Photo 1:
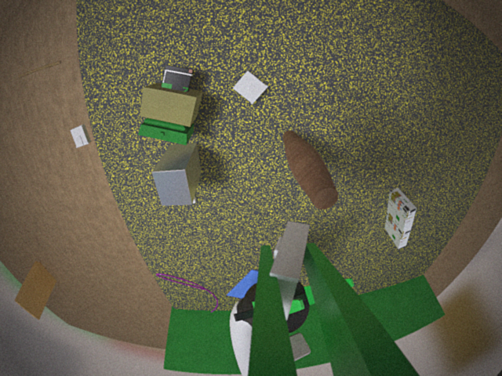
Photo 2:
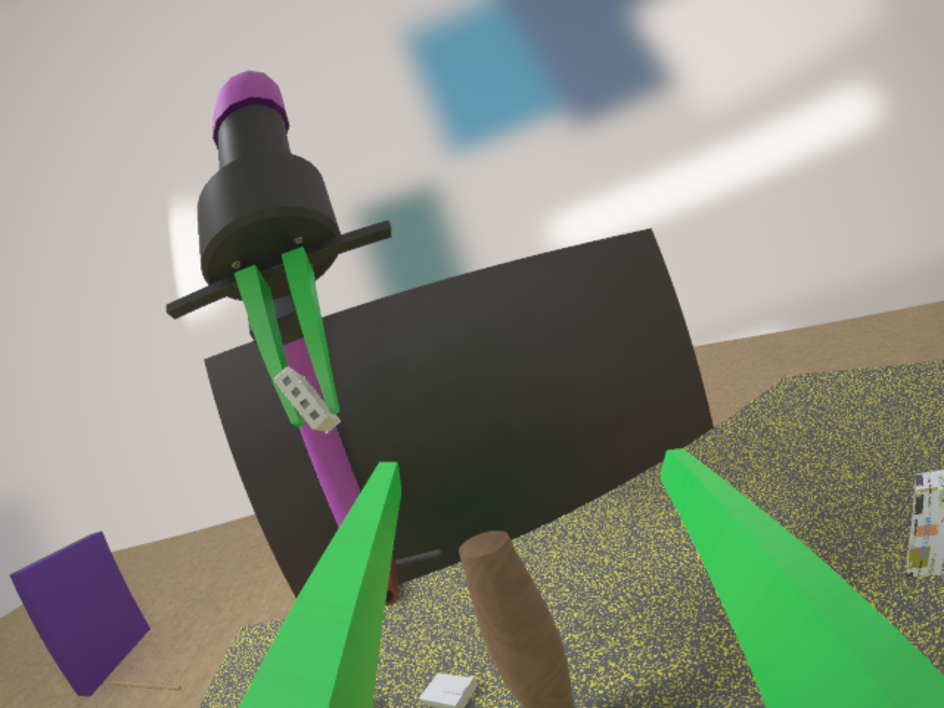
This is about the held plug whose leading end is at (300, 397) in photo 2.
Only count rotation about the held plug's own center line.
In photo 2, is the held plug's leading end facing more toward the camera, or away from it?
toward
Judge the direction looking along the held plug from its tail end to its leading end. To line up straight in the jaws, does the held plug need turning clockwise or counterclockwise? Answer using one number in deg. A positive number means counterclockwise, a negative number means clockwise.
20
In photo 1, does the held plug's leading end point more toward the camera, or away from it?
away
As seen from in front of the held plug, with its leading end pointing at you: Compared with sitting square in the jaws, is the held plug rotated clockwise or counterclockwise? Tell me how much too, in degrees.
20° counterclockwise
